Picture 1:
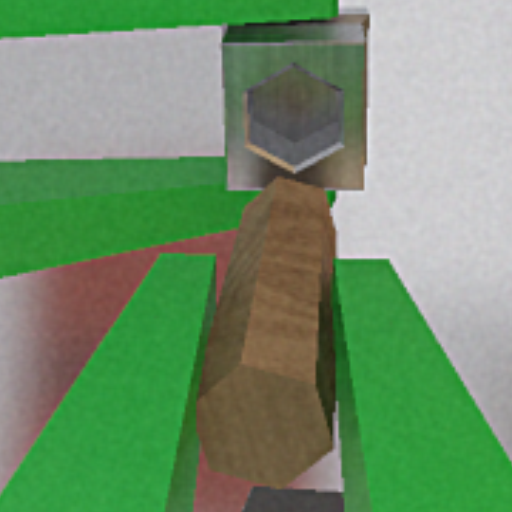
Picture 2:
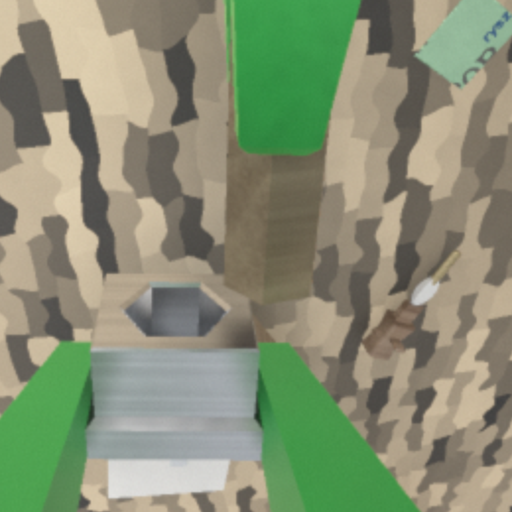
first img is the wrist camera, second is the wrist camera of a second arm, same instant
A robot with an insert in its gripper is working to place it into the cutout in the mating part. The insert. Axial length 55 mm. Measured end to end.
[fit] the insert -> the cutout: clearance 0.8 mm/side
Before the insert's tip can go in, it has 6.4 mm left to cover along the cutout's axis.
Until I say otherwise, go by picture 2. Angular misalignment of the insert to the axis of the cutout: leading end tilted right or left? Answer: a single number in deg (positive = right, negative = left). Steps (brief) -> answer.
Leading end at (269, 278)
20 mm back along its center line: (277, 167)
If it were straight, that would be at (279, 166)
The difference has a component of 2.7 px left
At about 6.6 px/mm, that's 2.7 / 6.6 = 0.4 mm
Its back end leans asin(0.4 / 20) = 1° that way, so its leading end points right
Final answer: 1
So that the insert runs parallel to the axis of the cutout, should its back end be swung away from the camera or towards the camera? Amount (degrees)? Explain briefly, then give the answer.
Leading end at (269, 278)
20 mm back along its center line: (277, 167)
If it were straight, that would be at (279, 166)
The difference has a component of 1.6 px towards the camera
At about 2.25 px/mm, that's 1.6 / 2.25 = 0.7 mm
Its back end leans asin(0.7 / 20) = 2° that way, so its leading end points away from the camera
Final answer: away, 2 deg
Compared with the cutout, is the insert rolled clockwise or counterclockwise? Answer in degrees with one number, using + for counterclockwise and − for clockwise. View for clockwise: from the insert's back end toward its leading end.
15
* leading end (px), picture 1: (290, 220)
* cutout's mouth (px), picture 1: (293, 119)
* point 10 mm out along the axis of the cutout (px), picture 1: (292, 138)
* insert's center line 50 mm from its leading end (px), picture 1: (265, 398)
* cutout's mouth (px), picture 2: (175, 307)
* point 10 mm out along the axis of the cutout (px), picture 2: (175, 257)
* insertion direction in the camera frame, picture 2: [0.00, 0.89, 0.46]
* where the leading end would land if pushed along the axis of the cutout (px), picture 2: (266, 309)
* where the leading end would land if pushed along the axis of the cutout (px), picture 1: (291, 204)
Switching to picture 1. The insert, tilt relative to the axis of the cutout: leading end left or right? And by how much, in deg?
right, 2 deg
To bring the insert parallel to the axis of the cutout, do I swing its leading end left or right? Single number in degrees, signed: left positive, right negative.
2
